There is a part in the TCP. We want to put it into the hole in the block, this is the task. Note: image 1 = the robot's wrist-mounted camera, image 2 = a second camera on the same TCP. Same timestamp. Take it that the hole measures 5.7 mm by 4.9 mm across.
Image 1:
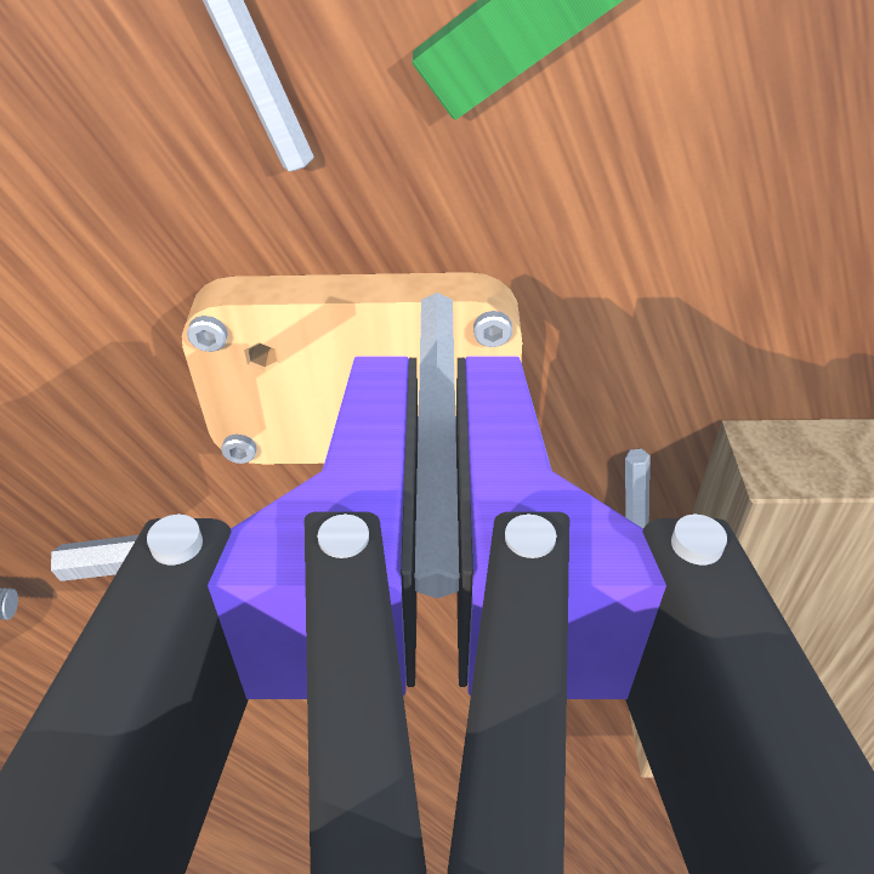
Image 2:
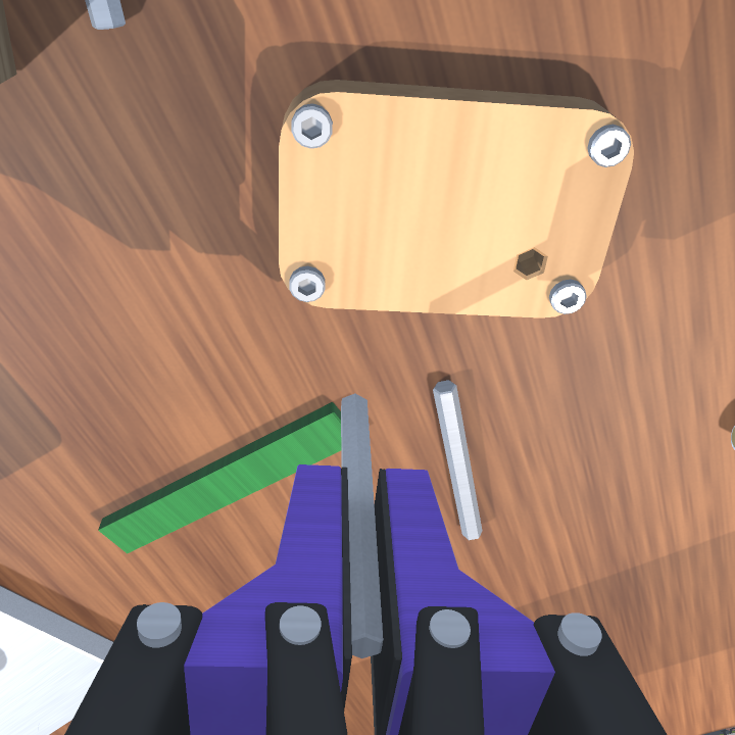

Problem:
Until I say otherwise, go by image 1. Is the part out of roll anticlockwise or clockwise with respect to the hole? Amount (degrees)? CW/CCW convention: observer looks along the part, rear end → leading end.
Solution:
1.2 degrees clockwise
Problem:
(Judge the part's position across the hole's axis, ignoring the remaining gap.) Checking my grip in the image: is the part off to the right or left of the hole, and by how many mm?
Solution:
Right, 27 mm
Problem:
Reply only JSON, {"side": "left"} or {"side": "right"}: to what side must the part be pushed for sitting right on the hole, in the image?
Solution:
{"side": "left"}
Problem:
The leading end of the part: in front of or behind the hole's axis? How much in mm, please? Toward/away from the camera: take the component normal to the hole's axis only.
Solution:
29 mm in front
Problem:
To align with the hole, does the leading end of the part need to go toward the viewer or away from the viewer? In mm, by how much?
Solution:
29 mm away
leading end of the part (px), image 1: [436, 306]
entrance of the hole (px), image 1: [262, 357]
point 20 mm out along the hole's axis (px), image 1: [244, 434]
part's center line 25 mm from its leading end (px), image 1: [436, 422]
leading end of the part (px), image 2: [353, 403]
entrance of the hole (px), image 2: [530, 263]
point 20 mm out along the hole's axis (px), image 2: [558, 317]
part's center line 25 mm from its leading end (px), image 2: [357, 502]
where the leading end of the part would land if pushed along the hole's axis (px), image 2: [351, 355]
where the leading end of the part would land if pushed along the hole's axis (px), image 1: [436, 247]
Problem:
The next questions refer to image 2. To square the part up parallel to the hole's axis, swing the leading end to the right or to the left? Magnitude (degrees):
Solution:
0.0 degrees
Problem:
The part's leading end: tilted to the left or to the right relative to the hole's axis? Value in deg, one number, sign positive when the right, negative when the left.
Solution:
0.0
